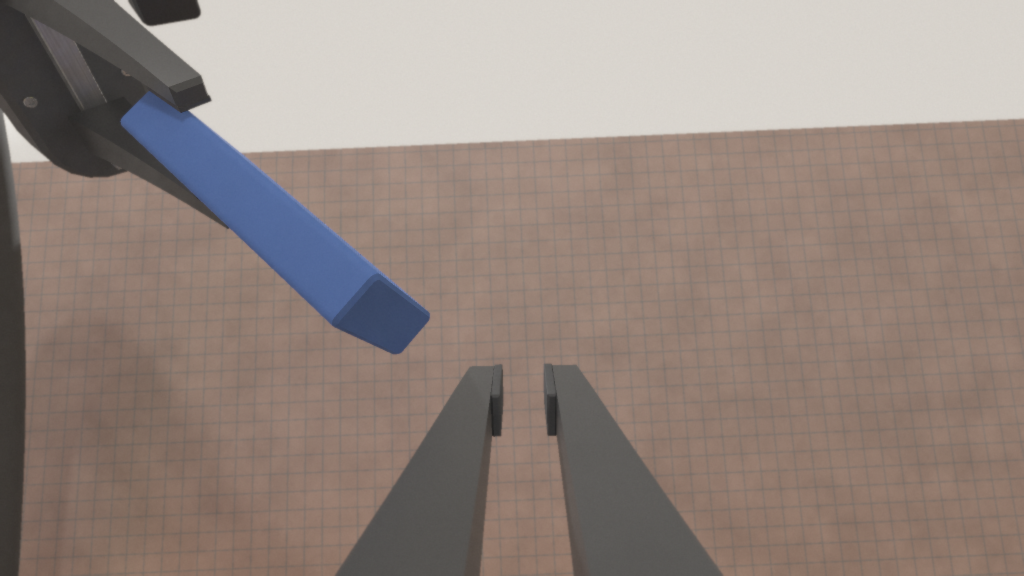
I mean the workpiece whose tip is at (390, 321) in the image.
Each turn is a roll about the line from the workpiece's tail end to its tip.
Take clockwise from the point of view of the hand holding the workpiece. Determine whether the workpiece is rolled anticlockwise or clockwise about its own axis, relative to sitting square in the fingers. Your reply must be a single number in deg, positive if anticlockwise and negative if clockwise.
-28
